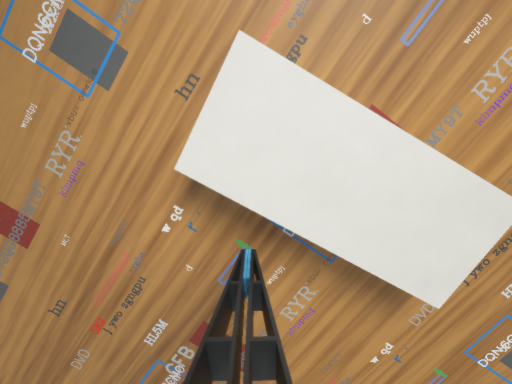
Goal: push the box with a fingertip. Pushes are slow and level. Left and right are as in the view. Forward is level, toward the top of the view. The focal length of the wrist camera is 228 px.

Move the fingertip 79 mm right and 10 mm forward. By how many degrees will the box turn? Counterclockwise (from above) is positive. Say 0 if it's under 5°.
14

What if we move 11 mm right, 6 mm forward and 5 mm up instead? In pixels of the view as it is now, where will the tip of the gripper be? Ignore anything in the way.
(266, 253)

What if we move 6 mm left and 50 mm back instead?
(240, 325)
